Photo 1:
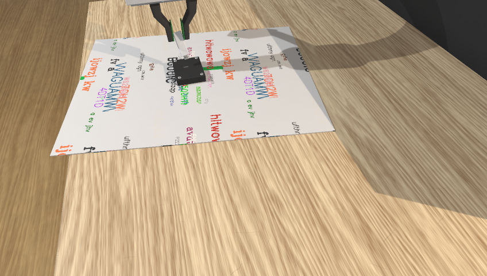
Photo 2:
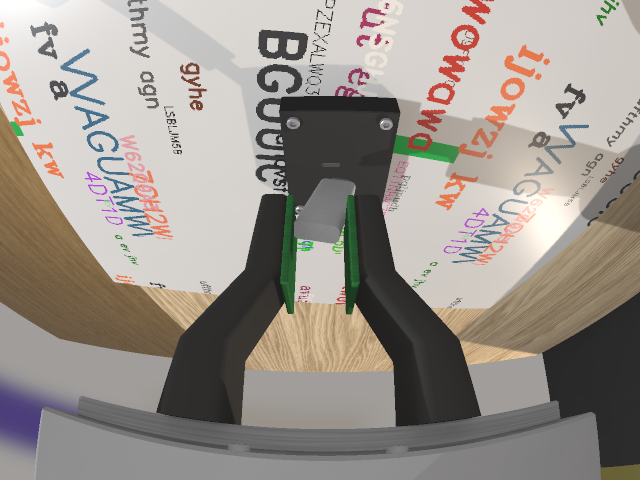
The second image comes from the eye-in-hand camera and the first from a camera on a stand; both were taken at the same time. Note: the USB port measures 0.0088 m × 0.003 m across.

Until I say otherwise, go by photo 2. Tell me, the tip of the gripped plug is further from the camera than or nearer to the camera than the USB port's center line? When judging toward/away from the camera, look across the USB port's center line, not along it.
nearer
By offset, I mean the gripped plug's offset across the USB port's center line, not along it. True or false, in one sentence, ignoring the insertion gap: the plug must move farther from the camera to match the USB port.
True, it must move farther from the camera.
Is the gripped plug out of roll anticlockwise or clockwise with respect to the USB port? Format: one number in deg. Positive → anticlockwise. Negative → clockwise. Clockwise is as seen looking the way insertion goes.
-0.6
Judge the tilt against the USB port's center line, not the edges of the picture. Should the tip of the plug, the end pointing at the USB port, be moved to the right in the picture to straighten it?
No
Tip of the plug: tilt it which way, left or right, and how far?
10.0° to the left
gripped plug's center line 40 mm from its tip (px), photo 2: (321,220)
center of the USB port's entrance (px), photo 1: (185,66)
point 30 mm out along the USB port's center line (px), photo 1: (183,51)
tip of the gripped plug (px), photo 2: (340,181)
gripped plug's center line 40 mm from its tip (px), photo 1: (178,36)
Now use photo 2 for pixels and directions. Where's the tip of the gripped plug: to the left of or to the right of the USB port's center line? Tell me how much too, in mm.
right, 4.0 mm
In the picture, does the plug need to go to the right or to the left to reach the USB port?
It needs to go to the left.
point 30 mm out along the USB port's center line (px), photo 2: (331,216)
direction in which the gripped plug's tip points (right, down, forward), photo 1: [0.33, 0.90, 0.28]
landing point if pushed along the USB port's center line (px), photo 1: (187,65)
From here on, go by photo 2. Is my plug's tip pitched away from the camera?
Yes.
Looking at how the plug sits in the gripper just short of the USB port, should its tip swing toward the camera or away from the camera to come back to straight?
Its tip should swing 28.2° toward the camera.
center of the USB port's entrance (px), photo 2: (330,164)
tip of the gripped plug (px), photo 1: (186,59)
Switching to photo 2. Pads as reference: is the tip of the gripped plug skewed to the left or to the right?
right
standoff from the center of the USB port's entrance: 13.3 mm
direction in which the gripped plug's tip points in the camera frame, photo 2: [0.22, -0.47, 0.86]
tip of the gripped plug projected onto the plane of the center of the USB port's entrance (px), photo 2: (339,160)
